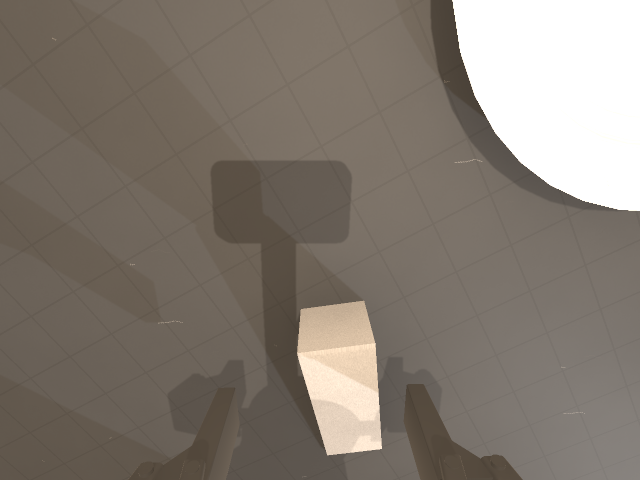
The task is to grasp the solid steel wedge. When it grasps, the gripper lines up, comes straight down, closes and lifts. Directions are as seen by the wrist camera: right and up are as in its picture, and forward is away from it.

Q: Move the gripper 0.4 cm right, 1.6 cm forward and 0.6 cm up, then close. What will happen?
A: It's held firmly, and lifts cleanly.

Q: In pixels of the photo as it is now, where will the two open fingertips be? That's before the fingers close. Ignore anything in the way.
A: (253, 379) and (405, 376)
